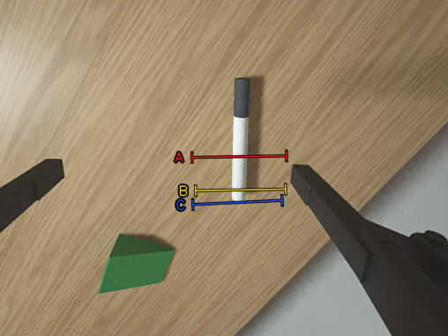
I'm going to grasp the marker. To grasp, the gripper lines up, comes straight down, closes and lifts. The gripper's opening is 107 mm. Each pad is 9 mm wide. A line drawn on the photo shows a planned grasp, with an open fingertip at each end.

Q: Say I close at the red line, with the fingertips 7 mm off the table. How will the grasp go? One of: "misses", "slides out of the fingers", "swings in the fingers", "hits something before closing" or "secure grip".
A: secure grip
